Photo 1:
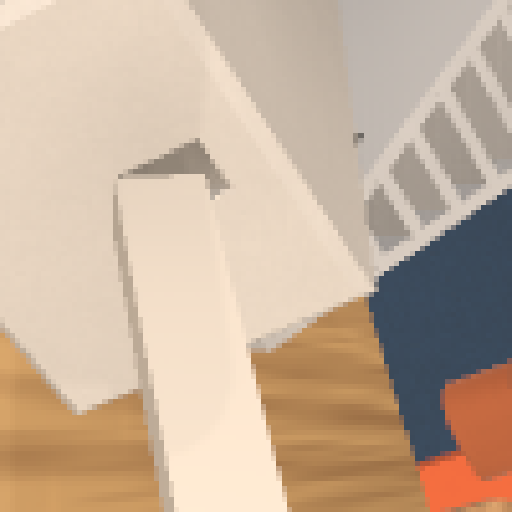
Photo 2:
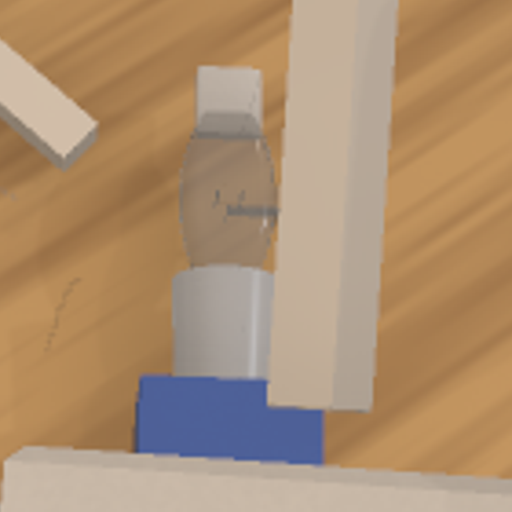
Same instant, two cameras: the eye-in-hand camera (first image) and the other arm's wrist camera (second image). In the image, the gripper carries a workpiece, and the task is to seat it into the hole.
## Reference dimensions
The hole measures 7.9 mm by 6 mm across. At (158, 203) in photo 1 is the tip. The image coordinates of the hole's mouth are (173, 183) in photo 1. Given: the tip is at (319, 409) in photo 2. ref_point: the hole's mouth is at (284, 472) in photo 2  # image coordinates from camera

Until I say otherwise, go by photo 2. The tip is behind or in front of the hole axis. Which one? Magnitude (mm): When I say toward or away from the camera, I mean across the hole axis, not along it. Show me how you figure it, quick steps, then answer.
Photo 2: tip at (319, 409), hole at (284, 472)
Photo 1: tip at (158, 203), hole at (173, 183)
Let g be the gap along the axis, d the offset away from photo 2's camera, and s the offset to the right in photo 2
s ≈ 2.5 mm
In photo 2 it looks 5.2 mm out along the axis: 1.0 g - 0.08 d = 5.2
In photo 1 it looks -1.4 mm across the axis (right is positive): -0.91 d - 0.4 s = -1.4
Solving: g = 5.2 mm, d = 0.4 mm
=> behind, 0.4 mm
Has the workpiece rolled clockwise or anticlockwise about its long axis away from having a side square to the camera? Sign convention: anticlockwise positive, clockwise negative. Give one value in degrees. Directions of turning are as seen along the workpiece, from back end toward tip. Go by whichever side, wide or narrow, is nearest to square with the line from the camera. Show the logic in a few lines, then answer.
Across its tip, its midline runs from (288, 407) to (351, 412)
Square to the camera, that would run from (284, 407) to (355, 412)
So it's rolled about 26° clockwise
=> -26
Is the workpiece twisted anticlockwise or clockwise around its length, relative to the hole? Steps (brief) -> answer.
Across its tip, its midline runs from (288, 407) to (351, 412)
Matched to the hole, that would run from (284, 407) to (355, 412)
So it's rolled about 31° clockwise
=> clockwise
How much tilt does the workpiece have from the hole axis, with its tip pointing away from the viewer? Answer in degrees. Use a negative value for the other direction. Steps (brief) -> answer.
Tip at (319, 409)
30 mm back along its center line: (343, 35)
If it were straight, that would be at (340, 51)
The difference has a component of 18.9 px toward the viewer
At about 4.82 px/mm, that's 18.9 / 4.82 = 3.9 mm
Its back end leans asin(3.9 / 30) = 7° that way, so its tip points away from the viewer
=> +7
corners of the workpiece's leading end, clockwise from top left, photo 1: (113, 177), (204, 172), (201, 228), (112, 233)
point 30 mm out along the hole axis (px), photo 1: (179, 434)
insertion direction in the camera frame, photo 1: [-0.01, -0.73, 0.69]
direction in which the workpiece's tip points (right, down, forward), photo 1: [-0.12, -0.68, 0.73]
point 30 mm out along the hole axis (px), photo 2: (306, 108)
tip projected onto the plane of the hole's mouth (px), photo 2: (316, 474)
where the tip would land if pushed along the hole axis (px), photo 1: (157, 164)
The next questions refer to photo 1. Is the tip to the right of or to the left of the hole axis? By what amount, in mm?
left, 1.4 mm
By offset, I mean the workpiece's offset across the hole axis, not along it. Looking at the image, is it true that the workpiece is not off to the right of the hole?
Yes
